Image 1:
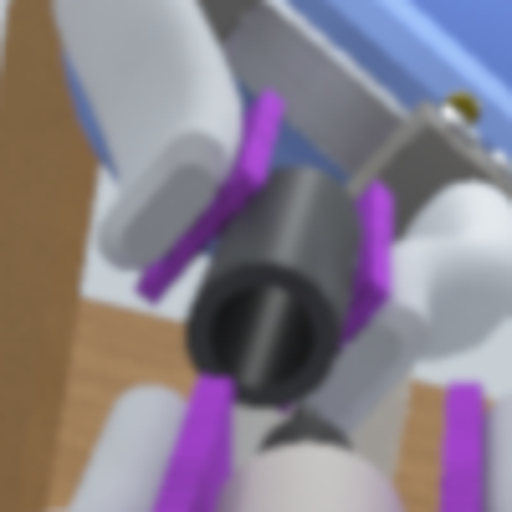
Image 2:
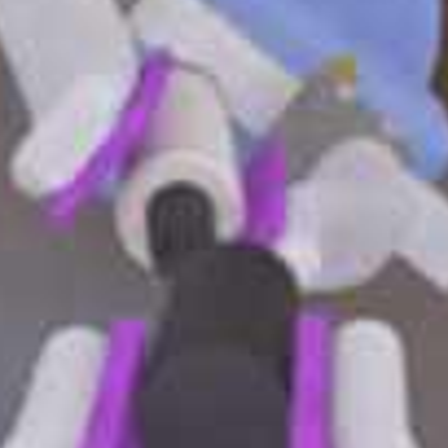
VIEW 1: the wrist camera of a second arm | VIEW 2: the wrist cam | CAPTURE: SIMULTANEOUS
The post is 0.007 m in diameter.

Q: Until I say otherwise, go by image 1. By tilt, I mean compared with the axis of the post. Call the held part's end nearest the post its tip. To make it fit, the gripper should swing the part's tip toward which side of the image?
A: Right
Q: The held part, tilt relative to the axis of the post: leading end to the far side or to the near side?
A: Near side
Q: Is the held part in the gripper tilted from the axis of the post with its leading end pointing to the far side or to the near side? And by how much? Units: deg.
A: 2° to the near side
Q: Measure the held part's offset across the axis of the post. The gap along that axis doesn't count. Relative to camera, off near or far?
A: Near
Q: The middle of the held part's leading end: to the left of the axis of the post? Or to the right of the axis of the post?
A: Left
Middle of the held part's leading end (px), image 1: (261, 337)
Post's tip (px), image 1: (304, 417)
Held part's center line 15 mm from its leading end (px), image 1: (279, 279)
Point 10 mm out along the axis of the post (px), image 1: (303, 367)
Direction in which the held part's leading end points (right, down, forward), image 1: [-0.02, 0.28, -0.96]
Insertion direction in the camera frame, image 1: [0.07, 0.32, -0.94]
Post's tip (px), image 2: (184, 273)
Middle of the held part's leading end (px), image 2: (235, 303)
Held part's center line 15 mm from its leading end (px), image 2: (225, 359)
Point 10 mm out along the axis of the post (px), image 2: (186, 309)
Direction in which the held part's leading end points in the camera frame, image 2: [0.03, -0.26, 0.97]
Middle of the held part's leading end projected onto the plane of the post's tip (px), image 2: (230, 271)
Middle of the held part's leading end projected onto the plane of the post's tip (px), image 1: (260, 382)
